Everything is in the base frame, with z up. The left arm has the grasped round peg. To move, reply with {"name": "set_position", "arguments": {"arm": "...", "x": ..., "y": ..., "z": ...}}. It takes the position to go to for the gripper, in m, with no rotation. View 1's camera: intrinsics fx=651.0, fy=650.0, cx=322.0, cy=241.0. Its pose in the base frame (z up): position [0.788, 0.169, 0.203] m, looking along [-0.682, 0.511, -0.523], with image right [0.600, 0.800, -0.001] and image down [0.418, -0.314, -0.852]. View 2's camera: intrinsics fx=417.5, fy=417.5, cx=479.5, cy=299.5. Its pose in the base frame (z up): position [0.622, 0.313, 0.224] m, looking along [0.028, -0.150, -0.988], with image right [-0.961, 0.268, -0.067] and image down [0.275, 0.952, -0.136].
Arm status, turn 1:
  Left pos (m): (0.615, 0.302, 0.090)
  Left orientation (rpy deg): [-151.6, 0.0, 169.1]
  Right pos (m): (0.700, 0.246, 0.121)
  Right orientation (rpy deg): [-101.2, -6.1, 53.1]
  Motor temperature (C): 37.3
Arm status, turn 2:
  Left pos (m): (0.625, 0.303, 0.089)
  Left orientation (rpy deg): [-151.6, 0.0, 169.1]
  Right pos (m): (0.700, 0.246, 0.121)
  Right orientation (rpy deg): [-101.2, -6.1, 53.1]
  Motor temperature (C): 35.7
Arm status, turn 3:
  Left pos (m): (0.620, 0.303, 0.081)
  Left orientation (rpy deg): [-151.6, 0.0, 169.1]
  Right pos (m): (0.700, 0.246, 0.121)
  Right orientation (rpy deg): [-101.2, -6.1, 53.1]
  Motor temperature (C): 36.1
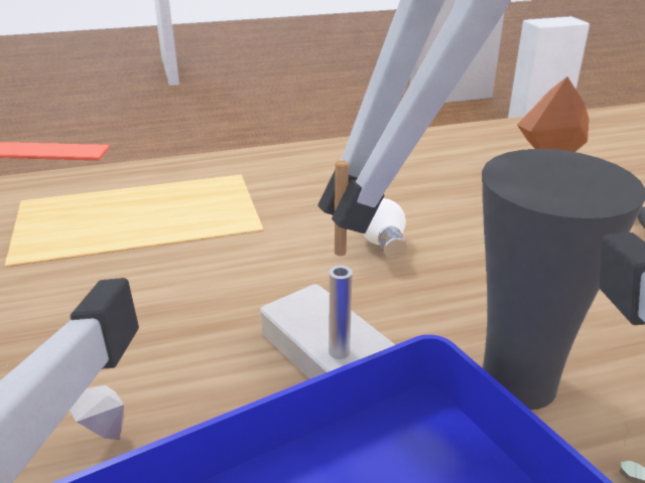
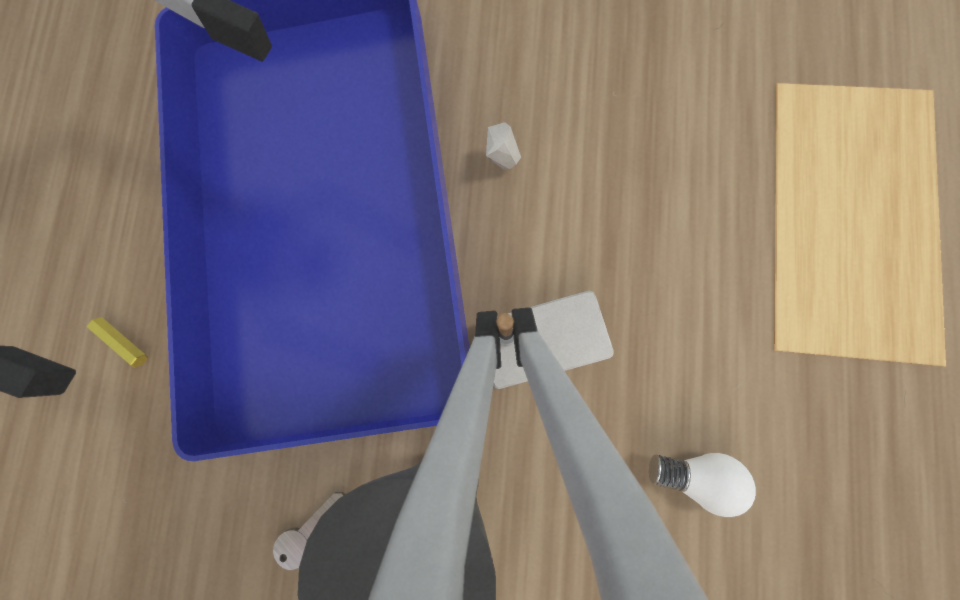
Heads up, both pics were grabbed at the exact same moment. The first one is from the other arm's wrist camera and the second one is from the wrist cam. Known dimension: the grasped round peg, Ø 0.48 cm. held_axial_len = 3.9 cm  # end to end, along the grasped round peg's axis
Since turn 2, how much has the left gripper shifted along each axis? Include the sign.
(-0.005, 0.000, -0.008)
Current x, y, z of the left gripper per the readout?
(0.620, 0.303, 0.081)
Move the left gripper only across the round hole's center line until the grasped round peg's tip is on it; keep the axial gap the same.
{"name": "set_position", "arguments": {"arm": "left", "x": 0.620, "y": 0.303, "z": 0.081}}
